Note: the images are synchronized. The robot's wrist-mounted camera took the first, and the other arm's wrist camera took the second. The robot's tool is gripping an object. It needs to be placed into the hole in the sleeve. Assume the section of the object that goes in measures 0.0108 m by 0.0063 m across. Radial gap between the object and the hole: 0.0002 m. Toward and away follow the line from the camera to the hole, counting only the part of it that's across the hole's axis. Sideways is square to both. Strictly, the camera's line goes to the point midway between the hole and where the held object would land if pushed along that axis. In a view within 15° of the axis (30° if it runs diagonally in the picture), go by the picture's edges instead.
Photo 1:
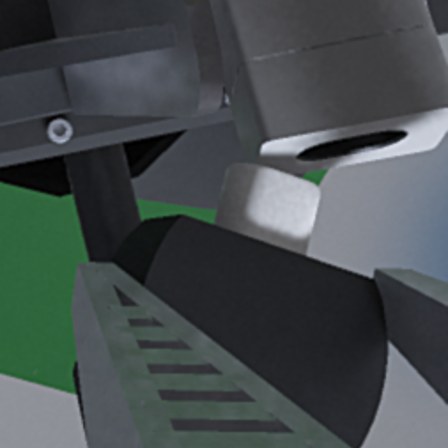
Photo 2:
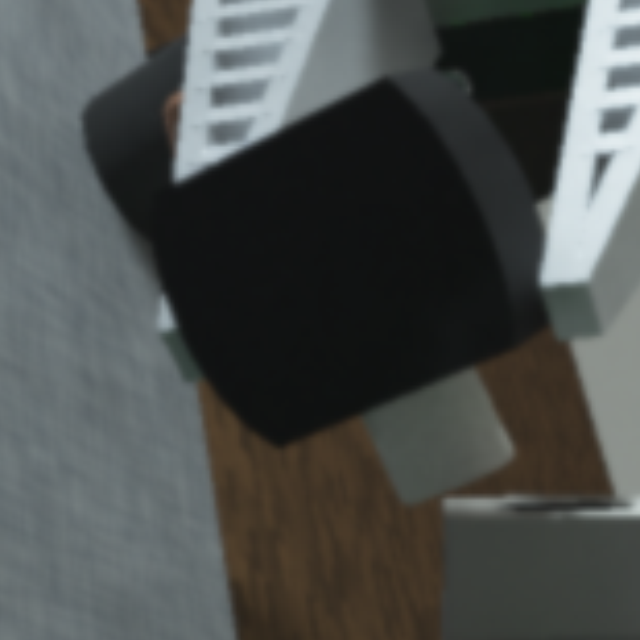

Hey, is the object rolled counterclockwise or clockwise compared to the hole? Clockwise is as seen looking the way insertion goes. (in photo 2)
clockwise

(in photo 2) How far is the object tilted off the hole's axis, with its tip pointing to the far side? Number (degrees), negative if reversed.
+5

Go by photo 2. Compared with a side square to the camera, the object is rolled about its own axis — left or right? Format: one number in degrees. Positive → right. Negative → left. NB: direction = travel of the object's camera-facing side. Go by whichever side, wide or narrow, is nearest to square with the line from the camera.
-29

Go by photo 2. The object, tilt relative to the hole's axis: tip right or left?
right

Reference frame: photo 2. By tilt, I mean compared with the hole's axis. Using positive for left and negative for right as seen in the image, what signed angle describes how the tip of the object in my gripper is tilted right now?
-26°
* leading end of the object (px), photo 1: [274, 177]
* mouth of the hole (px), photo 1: [351, 145]
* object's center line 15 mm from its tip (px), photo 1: [245, 299]
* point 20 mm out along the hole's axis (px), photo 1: [404, 313]
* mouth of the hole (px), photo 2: [566, 506]
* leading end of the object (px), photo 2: [459, 480]
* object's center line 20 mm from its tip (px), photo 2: [357, 266]
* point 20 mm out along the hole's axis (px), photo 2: [568, 272]
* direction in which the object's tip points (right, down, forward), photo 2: [0.41, 0.90, 0.11]
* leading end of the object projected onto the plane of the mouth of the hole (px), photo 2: [459, 506]
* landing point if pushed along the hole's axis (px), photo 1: [268, 159]

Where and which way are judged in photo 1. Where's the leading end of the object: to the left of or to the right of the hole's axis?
left

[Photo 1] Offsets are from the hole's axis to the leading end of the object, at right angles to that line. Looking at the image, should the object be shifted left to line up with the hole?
No
